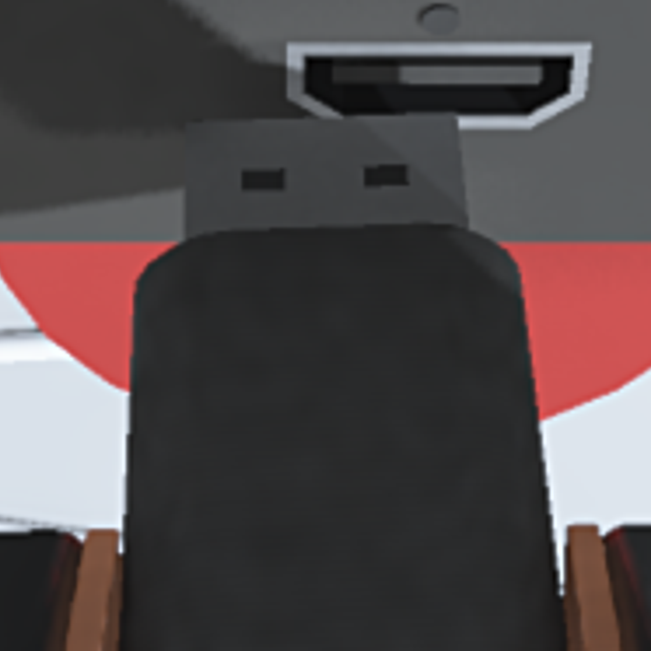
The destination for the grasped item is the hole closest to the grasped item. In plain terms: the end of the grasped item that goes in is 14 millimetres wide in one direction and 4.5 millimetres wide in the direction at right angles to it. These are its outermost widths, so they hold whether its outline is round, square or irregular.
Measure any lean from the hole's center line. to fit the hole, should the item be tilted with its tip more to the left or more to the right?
right
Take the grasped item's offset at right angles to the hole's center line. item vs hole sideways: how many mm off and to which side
6.1 mm, left
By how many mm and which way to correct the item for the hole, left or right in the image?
6.1 mm right
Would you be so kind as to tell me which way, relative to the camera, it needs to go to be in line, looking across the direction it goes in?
Toward the camera
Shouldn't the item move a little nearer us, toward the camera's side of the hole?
Yes
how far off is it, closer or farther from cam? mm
farther, 0.8 mm
